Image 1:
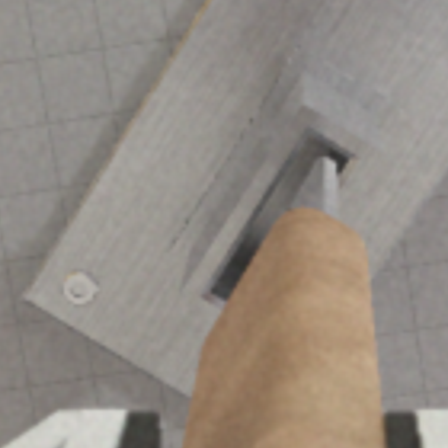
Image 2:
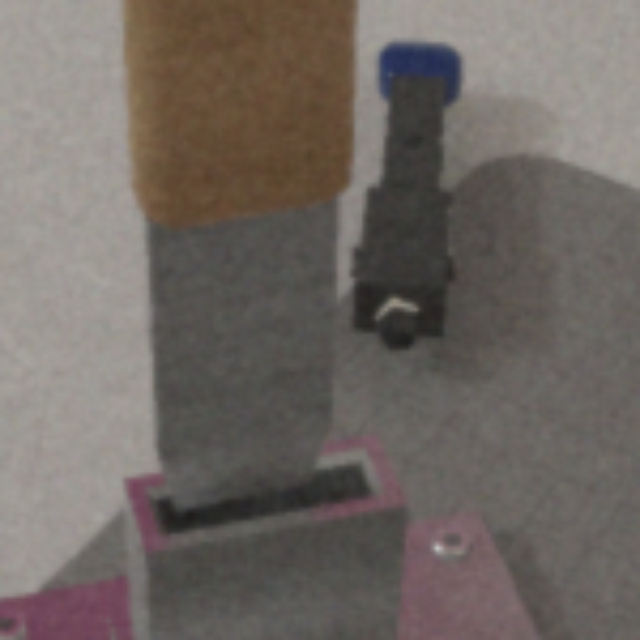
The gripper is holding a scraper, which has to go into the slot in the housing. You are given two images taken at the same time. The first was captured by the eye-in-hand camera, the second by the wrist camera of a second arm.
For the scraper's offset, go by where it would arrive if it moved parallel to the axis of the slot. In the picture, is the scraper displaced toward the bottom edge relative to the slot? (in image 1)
No
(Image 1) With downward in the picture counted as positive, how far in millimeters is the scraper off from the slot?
-1.8 mm
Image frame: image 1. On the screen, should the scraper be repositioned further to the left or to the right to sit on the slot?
It should be repositioned further to the left.
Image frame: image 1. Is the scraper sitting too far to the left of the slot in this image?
No
